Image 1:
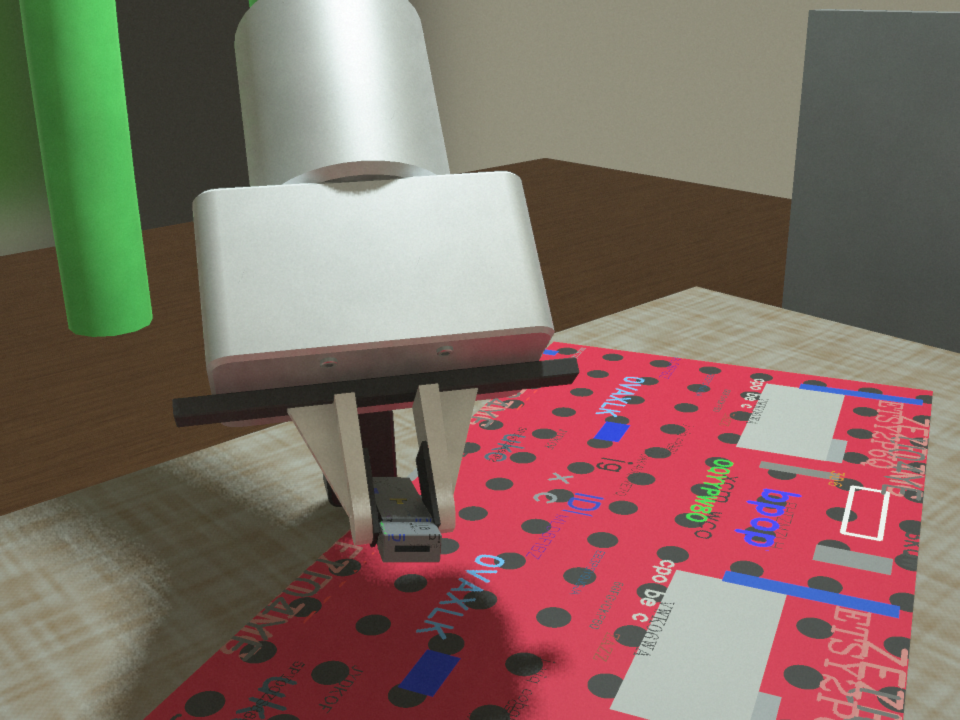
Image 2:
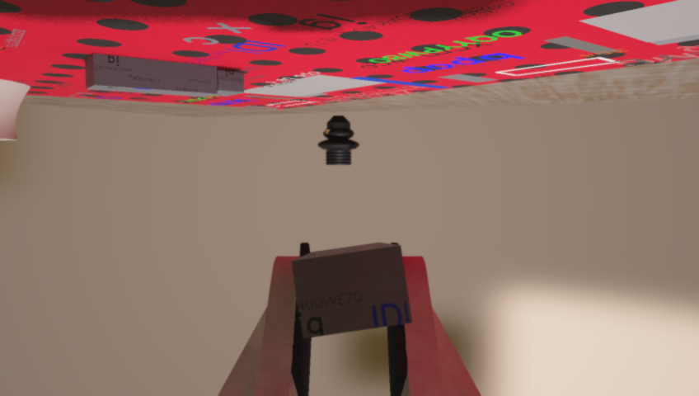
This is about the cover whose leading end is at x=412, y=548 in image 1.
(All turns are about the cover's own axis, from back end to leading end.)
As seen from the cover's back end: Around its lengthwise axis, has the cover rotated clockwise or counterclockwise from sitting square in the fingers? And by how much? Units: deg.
Counterclockwise, 8.1°
